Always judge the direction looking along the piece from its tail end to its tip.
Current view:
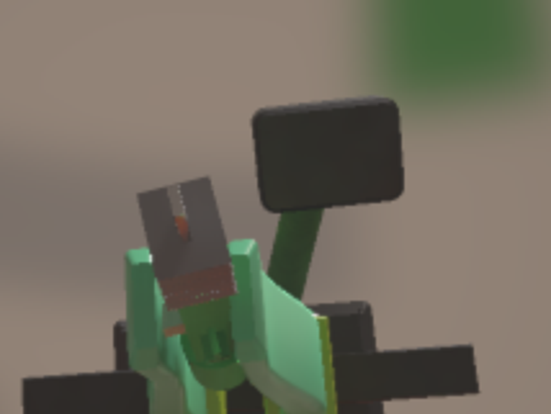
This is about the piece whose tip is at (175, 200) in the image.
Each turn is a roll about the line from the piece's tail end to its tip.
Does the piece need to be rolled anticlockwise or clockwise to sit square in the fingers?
anticlockwise
